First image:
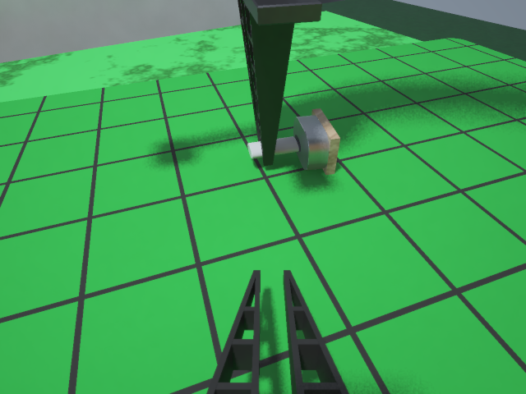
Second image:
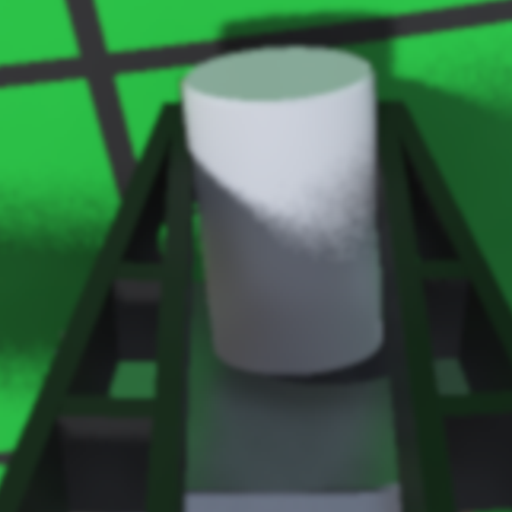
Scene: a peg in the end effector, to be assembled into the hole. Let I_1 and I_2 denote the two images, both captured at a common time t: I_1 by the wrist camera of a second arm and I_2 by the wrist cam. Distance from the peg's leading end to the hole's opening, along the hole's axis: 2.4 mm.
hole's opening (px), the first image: [297, 143]
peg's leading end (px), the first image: [295, 143]
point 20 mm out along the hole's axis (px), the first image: [269, 146]
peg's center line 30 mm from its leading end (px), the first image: [253, 150]
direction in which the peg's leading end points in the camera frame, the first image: [0.97, -0.18, 0.16]
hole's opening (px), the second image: [329, 349]
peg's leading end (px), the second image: [298, 346]
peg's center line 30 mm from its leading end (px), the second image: [279, 96]
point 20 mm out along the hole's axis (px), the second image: [337, 195]
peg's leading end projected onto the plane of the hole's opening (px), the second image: [297, 362]
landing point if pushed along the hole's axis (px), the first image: [298, 143]

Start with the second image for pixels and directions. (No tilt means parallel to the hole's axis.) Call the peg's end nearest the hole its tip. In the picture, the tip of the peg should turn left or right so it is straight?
left

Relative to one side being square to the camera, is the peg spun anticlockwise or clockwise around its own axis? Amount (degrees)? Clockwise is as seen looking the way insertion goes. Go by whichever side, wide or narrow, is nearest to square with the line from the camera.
clockwise, 1°

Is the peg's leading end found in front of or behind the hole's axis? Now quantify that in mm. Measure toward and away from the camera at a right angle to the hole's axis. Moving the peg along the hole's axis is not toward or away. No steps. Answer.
in front, 2 mm
